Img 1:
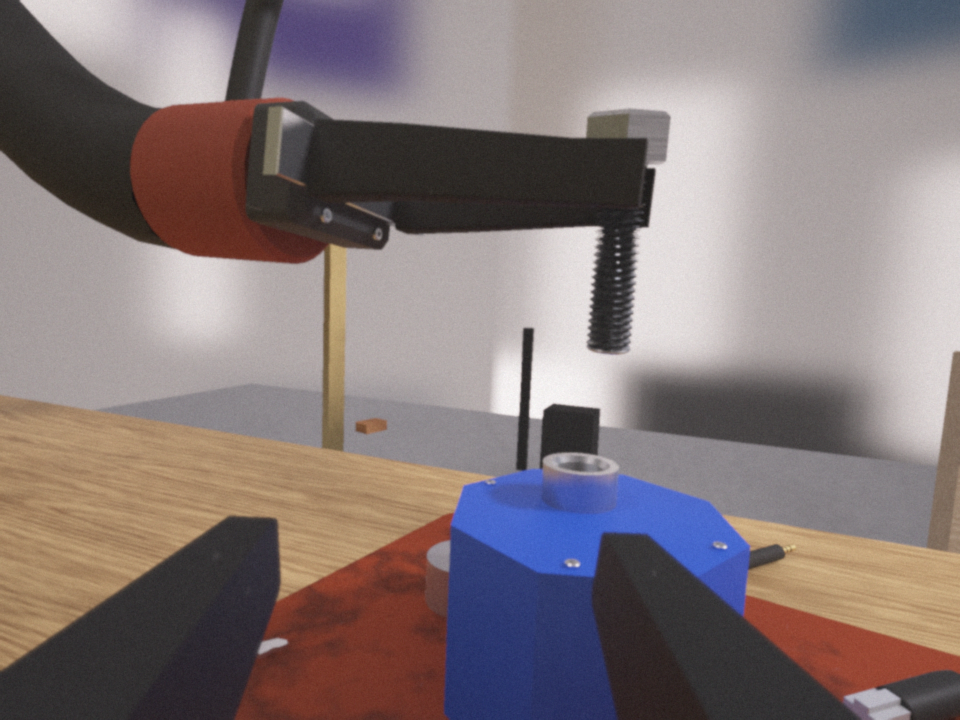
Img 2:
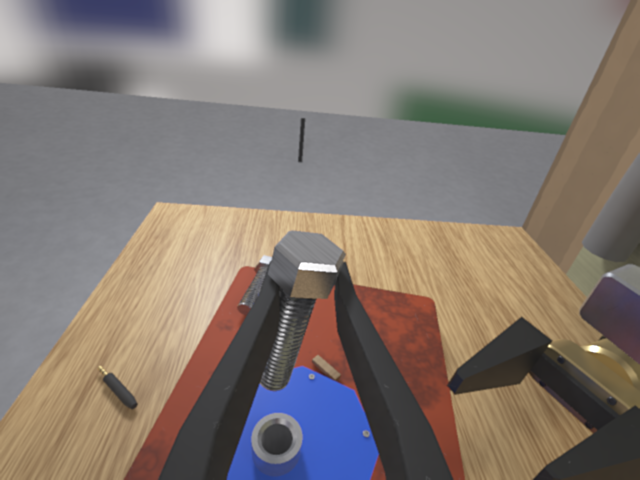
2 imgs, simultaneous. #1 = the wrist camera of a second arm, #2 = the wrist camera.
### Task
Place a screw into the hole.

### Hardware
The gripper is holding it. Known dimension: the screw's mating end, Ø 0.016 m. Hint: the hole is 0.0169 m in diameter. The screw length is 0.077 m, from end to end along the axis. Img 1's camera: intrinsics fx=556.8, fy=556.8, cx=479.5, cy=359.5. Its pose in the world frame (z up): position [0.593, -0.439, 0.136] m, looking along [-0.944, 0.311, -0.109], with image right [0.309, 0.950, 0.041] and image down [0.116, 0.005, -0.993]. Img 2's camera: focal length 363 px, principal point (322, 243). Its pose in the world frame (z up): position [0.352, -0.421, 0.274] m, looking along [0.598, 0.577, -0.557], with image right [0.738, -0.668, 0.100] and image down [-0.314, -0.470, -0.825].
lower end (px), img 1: (607, 349)
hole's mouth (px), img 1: (580, 463)
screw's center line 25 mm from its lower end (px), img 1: (613, 279)
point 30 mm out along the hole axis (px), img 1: (585, 381)
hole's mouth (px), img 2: (277, 436)
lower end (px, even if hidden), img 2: (273, 378)
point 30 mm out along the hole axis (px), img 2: (279, 404)
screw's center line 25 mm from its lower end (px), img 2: (284, 342)
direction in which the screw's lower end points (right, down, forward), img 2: [-0.26, 0.83, 0.50]
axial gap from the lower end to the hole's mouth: 41.7 mm
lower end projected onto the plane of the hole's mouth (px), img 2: (271, 424)
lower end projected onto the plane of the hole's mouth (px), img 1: (600, 463)
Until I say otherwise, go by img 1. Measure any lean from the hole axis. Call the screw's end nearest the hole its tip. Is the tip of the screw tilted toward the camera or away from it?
away
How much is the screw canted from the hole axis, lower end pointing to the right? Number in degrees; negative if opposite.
-1
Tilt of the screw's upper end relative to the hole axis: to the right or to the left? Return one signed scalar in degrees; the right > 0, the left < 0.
+1
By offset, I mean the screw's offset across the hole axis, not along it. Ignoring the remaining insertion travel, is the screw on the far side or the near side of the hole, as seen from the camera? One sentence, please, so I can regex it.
It is on the far side.
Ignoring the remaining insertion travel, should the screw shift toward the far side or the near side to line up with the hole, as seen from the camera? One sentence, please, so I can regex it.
It should shift toward the near side.
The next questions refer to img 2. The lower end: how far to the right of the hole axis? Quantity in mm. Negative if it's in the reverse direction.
-3.4
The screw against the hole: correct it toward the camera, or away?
toward the camera
